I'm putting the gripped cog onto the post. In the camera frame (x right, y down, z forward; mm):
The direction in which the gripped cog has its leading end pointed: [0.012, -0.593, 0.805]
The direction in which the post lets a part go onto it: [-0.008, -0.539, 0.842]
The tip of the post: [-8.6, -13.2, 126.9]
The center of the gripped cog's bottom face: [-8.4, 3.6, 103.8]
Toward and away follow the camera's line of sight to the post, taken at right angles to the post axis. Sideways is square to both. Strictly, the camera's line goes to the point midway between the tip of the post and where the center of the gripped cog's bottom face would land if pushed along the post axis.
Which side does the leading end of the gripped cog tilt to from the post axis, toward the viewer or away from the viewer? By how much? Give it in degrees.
4° toward
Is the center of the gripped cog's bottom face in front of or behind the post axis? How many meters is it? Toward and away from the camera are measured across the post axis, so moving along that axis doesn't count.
0.0017 m behind
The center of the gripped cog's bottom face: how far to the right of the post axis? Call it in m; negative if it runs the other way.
0.0002
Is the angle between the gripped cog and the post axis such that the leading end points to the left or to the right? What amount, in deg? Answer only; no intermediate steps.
1° right
